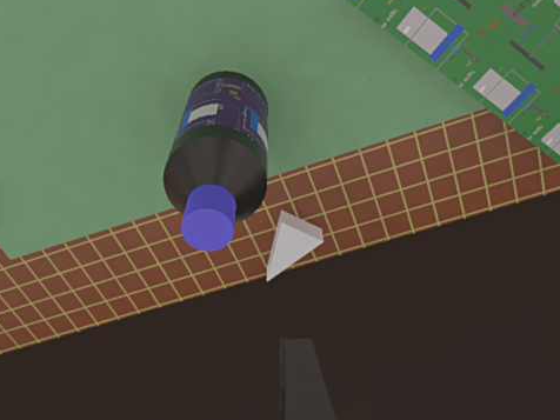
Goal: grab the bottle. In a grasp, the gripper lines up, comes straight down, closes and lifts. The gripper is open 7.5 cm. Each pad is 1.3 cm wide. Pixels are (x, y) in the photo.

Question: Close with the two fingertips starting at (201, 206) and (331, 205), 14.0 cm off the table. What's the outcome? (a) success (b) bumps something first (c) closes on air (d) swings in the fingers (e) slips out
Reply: b
